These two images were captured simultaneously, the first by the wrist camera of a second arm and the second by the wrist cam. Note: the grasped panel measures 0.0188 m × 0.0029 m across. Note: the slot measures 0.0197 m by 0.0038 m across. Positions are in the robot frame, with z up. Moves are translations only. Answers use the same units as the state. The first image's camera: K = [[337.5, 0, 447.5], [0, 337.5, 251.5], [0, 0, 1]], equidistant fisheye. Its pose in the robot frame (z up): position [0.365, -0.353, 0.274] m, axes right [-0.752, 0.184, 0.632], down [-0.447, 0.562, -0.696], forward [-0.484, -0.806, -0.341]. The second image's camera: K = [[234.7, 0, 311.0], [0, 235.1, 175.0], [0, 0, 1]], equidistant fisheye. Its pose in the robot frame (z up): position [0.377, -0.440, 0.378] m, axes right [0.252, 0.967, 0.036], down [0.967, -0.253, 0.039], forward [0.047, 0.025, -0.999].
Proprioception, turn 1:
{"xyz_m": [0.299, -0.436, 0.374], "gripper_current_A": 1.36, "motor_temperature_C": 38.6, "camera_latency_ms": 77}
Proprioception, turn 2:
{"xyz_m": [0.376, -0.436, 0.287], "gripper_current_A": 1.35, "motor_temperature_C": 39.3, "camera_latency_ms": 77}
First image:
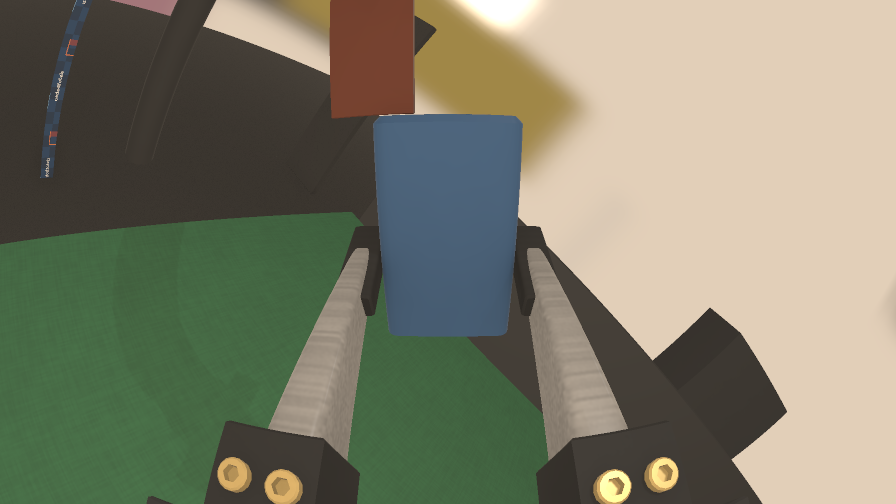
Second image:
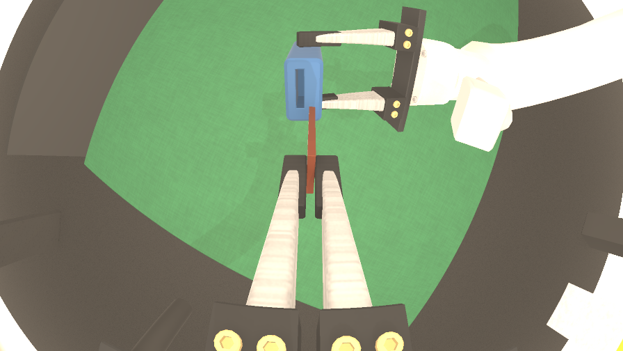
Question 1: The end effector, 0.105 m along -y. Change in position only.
[0.000, -0.105, 0.000]

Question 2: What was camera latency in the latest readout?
77 ms
